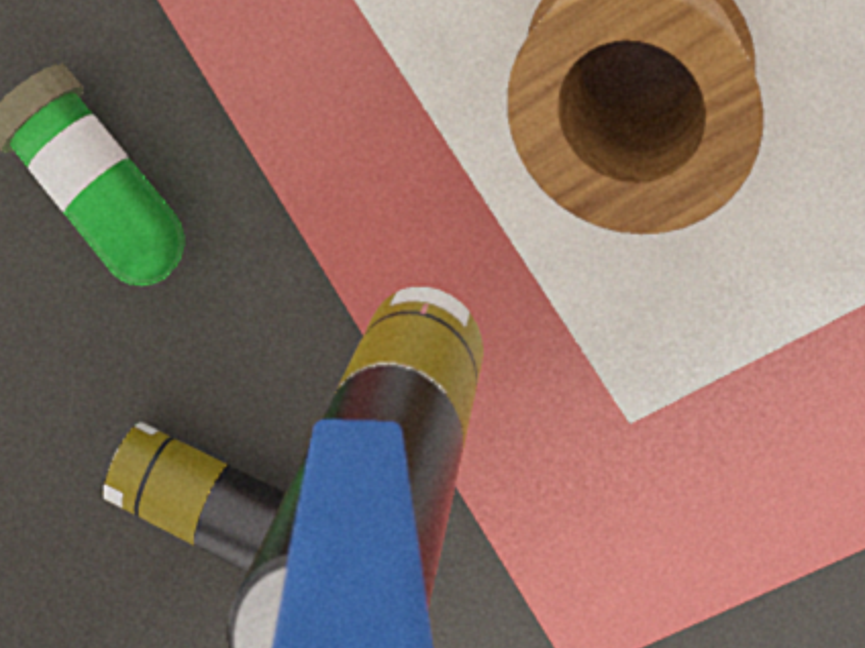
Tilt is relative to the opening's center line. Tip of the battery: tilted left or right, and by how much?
Left by 4°

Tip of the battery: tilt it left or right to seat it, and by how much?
Right by 4°

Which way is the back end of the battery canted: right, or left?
It's canted right.

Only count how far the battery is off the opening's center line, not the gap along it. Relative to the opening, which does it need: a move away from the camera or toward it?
toward

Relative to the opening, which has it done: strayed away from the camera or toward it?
away

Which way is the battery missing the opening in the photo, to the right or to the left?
It's missing it to the left.

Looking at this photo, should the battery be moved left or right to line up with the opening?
It should be moved right.

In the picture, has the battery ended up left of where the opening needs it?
Yes
